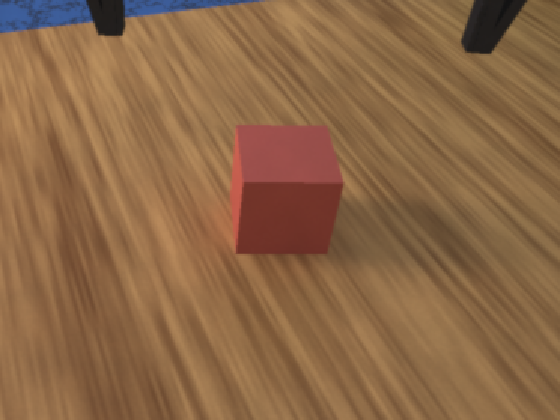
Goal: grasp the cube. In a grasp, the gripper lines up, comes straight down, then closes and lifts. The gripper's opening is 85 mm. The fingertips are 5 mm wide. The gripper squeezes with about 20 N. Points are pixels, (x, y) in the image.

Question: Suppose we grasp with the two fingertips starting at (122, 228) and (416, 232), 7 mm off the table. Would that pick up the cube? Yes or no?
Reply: Yes
